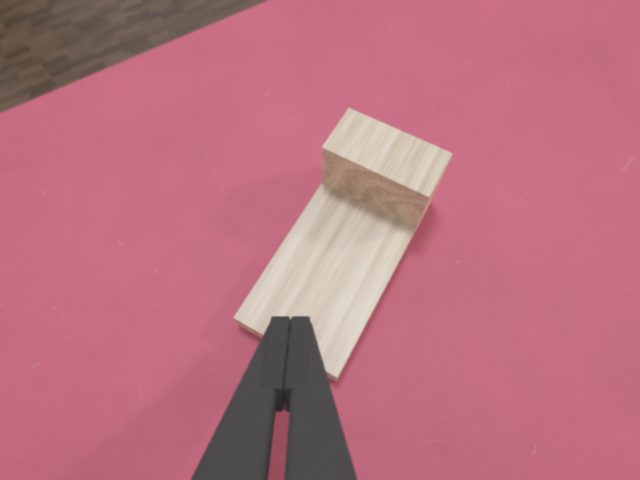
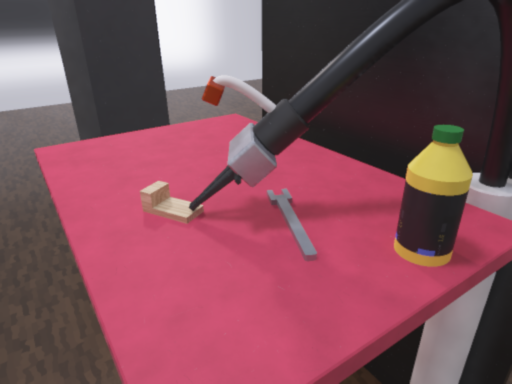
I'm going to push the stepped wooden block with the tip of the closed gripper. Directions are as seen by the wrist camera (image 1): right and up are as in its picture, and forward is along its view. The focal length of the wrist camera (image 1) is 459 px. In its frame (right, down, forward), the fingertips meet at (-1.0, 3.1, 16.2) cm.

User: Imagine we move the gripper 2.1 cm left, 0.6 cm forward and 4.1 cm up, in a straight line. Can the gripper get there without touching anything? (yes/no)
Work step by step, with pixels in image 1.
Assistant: Path of the gripper's tip: (290, 326) to (234, 212)
Height above the table: 1.6 cm to 2.8 cm
Nothing is in the way.
Answer: yes

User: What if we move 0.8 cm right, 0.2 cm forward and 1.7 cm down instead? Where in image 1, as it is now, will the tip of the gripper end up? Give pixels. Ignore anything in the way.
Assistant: (314, 374)

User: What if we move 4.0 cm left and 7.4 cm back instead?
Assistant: (57, 398)
